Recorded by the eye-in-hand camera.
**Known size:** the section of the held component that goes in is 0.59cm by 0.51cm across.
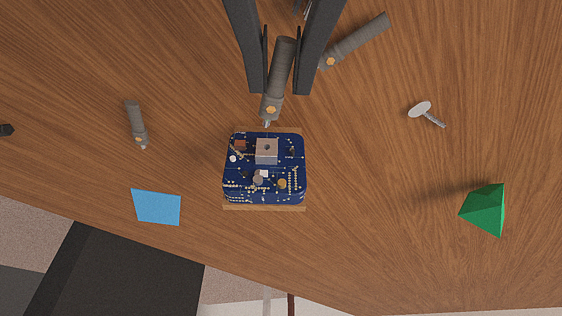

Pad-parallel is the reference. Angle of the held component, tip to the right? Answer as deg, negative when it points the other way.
-11

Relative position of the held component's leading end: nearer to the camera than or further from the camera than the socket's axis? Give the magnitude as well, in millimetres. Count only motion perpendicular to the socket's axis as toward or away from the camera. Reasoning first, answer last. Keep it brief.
Tip at (265, 124), socket at (266, 146)
Gap along the axis ≈ 28.2 mm
Pushed straight in, it lands at (266, 150)
Its miss has a component of 3.3 px nearer to the camera
Scale that way ≈ 0.97 px/mm
Offset = 3.3 / 0.97 = 3.4 mm
Answer: Nearer, 3.4 mm

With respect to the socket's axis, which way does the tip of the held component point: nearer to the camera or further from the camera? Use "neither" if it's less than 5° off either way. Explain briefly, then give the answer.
Tip at (265, 124)
50 mm back along its center line: (282, 61)
If it were straight, that would be at (264, 59)
The difference has a component of 0.0 px nearer to the camera
At about 1.01 px/mm, that's 0.0 / 1.01 = 0.0 mm
Its tail end leans asin(0.0 / 50) = 0° that way
Answer: neither

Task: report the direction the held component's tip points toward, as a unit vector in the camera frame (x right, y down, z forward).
[-0.22, 0.61, 0.76]
